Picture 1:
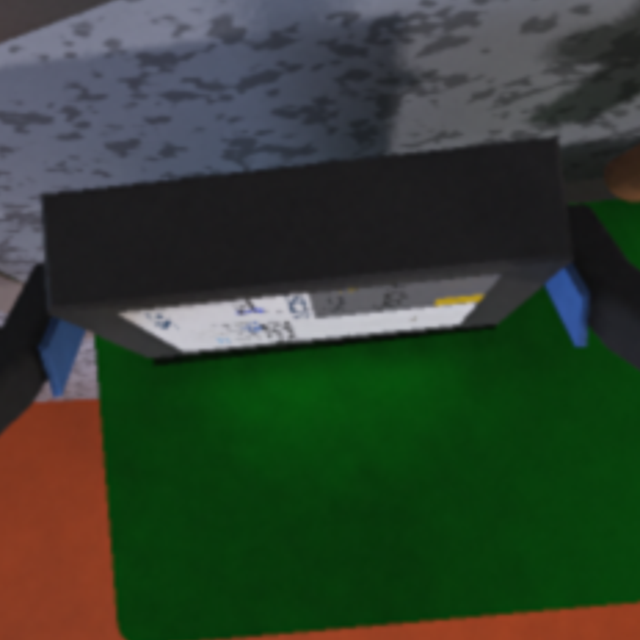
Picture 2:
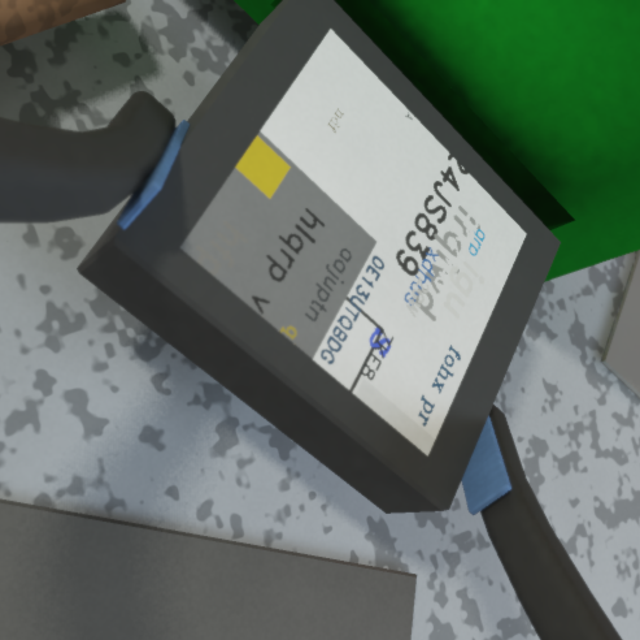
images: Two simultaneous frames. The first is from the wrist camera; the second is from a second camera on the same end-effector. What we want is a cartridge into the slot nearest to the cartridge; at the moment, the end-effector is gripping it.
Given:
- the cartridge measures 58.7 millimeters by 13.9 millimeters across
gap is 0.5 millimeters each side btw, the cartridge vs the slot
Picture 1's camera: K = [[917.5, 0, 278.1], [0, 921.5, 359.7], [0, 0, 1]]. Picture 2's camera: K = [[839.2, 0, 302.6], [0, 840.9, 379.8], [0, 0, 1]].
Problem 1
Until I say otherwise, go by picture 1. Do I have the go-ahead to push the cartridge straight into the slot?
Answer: Yes. It's lined up and straight, so slide it straight in.
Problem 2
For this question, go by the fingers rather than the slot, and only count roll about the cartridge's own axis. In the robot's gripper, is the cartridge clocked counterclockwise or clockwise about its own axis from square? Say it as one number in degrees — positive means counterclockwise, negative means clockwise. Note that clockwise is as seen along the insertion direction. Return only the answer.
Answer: 0.0
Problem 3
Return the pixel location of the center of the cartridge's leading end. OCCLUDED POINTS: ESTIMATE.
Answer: (317, 300)
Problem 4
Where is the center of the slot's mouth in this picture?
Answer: (318, 305)
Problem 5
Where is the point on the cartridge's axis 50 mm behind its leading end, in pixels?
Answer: (301, 231)
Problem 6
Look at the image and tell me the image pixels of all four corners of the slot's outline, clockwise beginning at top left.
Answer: (146, 283), (486, 243), (497, 328), (153, 366)
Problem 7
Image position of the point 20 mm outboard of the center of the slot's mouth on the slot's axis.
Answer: (313, 284)
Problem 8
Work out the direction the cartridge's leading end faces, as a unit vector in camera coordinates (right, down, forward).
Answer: [0.08, 0.09, 0.99]
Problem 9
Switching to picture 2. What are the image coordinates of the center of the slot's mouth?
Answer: (427, 115)
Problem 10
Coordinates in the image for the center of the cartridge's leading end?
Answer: (417, 134)
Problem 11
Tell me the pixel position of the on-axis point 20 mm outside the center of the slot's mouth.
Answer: (379, 201)
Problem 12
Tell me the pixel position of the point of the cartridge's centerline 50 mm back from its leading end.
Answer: (280, 377)
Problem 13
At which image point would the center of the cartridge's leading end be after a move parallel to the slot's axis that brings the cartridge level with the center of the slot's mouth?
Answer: (427, 116)
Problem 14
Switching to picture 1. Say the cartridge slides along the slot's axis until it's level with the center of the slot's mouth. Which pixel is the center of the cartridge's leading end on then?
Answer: (318, 304)
